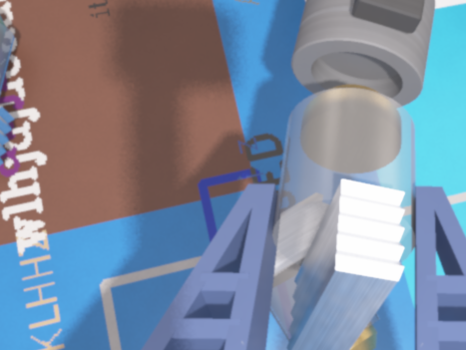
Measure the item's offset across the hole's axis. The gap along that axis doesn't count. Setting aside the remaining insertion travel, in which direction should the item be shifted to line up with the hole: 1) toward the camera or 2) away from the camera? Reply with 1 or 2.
2
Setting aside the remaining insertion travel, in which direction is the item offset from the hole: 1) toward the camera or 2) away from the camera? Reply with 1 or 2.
1
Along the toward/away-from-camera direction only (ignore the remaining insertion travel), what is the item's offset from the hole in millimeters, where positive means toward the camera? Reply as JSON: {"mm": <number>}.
{"mm": 6.4}
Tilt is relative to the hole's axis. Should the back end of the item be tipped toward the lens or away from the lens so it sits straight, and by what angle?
Away from the lens, 14°
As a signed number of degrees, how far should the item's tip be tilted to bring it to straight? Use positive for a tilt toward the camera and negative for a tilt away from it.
+14°
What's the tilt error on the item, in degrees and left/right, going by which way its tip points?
5° left
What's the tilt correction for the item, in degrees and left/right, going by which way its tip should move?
5° right
